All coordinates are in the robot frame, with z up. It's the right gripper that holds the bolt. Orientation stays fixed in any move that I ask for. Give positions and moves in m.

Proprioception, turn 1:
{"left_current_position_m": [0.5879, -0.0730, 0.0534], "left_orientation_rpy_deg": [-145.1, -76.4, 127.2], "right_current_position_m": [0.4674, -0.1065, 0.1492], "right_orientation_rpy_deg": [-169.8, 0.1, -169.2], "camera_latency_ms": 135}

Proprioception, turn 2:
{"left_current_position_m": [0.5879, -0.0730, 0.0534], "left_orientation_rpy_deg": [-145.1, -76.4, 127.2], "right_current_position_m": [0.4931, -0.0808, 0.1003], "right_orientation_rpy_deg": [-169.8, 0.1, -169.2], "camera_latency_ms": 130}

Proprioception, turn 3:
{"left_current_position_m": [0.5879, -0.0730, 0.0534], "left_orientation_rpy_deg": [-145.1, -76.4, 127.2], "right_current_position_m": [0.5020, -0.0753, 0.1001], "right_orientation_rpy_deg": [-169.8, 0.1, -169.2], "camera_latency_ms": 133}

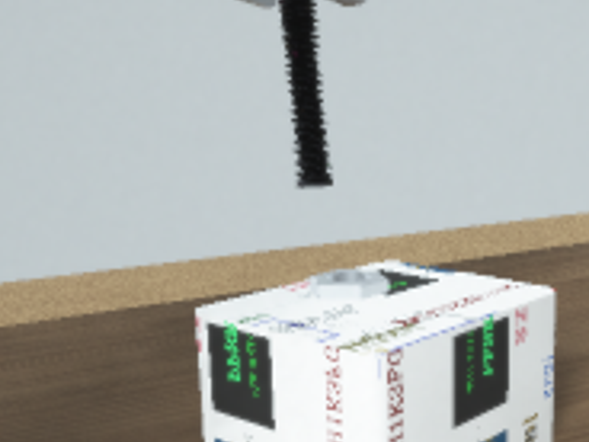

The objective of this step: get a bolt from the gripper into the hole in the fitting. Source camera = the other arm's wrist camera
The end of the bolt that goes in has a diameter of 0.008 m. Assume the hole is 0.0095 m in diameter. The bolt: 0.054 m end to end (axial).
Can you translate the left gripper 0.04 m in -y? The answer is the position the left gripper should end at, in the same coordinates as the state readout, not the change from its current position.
[0.5879, -0.1130, 0.0534]
